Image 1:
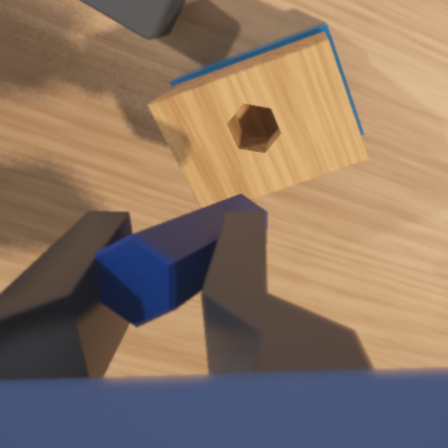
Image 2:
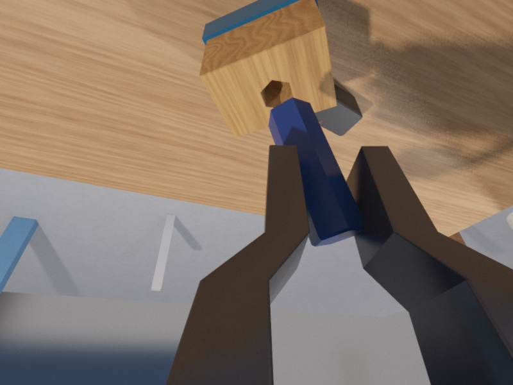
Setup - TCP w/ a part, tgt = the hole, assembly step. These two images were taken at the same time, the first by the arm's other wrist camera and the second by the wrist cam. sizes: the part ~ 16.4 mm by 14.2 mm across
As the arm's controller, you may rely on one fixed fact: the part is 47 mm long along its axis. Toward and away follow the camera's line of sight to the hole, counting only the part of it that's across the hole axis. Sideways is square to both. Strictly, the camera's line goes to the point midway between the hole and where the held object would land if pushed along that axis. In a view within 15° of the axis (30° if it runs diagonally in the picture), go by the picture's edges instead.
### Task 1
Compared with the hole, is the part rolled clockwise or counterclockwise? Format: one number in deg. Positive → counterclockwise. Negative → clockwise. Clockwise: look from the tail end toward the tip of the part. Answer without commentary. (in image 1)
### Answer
-21.6
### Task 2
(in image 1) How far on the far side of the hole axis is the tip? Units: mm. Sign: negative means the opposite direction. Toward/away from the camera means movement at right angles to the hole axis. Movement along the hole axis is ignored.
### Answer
15.1
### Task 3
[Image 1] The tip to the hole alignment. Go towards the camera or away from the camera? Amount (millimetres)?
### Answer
towards, 15.1 mm
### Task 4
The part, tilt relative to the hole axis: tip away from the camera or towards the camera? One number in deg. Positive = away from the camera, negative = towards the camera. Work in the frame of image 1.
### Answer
7.3
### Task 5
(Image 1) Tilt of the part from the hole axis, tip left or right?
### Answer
right
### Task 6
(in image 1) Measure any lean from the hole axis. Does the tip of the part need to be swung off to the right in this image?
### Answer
No.
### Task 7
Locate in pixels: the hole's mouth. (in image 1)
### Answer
(254,128)
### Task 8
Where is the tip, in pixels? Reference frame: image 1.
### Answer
(241,224)
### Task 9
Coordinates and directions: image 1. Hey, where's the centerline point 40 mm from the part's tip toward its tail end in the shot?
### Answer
(155,270)
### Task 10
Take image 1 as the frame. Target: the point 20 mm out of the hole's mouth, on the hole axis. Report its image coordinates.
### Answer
(247,146)
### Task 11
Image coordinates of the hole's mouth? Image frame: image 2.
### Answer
(277,95)
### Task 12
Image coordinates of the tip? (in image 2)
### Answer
(287,113)
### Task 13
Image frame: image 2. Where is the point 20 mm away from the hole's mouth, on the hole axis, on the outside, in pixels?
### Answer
(280,121)
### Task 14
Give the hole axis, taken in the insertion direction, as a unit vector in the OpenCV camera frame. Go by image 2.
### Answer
[-0.02, -0.81, 0.59]
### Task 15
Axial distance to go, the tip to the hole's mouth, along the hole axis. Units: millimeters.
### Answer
36.0 mm
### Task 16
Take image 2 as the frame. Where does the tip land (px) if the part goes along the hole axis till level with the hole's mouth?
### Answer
(280,62)
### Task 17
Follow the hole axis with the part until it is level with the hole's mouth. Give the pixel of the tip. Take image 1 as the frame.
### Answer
(255,177)
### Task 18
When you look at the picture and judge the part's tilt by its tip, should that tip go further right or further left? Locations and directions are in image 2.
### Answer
The tip should go further right.
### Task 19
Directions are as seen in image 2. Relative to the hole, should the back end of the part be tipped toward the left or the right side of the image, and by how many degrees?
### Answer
Toward the left side, 11.6 degrees
